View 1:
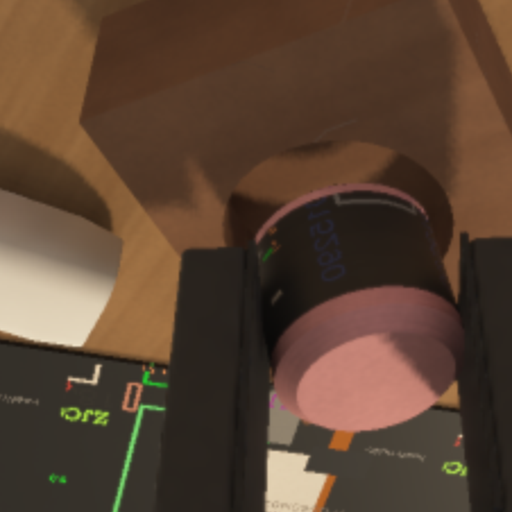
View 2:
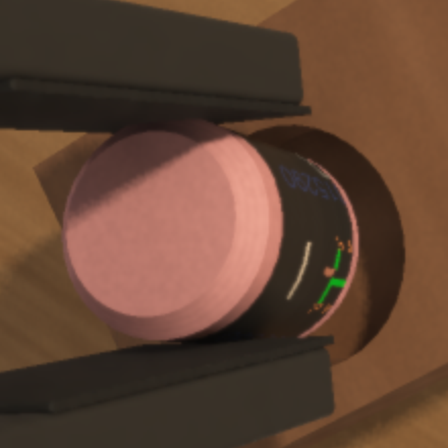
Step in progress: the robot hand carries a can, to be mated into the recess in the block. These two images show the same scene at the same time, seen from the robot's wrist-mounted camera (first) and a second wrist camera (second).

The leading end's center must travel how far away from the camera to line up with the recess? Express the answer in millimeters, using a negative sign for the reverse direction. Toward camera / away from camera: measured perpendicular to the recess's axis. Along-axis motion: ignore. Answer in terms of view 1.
0.9

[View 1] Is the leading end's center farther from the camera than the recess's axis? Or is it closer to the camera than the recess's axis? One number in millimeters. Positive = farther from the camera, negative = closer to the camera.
-0.9

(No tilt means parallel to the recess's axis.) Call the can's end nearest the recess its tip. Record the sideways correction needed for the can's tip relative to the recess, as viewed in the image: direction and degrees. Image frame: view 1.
Right, 10°

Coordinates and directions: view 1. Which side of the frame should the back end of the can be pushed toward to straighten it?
Left

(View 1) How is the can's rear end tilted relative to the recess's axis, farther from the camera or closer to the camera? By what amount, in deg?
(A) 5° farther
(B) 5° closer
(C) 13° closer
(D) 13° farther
A

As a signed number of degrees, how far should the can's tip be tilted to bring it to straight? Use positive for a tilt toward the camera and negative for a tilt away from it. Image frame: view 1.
-5°
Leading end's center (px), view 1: (338, 235)
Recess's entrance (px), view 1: (338, 230)
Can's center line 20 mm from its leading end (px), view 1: (374, 375)
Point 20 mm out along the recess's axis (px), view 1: (341, 360)
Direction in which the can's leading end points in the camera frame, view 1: [-0.23, -0.70, 0.68]
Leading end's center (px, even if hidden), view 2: (276, 250)
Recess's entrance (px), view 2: (293, 248)
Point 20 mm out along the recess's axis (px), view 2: (163, 262)
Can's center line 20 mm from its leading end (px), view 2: (157, 224)
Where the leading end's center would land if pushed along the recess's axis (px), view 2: (286, 249)
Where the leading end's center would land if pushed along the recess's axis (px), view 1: (338, 224)

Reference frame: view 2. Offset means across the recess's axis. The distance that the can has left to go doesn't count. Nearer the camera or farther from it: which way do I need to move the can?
Nearer the camera.

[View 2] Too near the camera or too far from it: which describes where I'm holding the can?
Too far from it.
